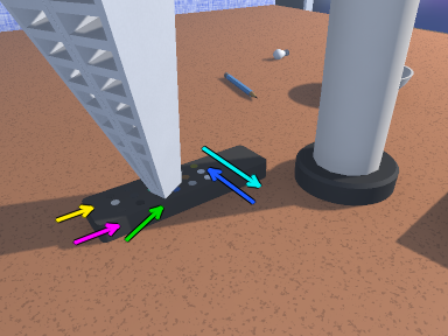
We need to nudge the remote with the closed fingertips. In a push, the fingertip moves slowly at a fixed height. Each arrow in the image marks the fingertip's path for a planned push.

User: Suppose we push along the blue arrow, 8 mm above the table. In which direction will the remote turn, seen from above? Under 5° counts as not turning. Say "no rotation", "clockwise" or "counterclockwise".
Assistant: counterclockwise

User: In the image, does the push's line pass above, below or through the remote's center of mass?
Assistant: Above it

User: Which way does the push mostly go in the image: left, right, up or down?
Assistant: left
